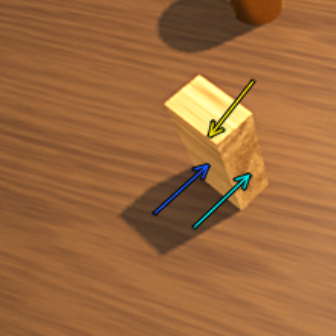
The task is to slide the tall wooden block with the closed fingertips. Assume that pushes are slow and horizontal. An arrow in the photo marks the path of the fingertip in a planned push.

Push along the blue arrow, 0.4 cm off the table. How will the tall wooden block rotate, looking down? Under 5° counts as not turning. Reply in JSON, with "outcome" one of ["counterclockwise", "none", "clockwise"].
{"outcome": "clockwise"}
